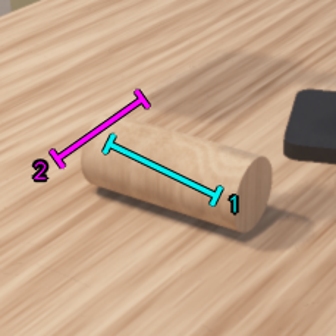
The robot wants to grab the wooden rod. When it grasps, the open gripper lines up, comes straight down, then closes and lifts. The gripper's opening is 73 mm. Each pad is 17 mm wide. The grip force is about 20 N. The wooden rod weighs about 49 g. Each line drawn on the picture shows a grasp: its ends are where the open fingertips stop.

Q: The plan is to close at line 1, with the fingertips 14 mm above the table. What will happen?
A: A finger hits the wooden rod on the way in.
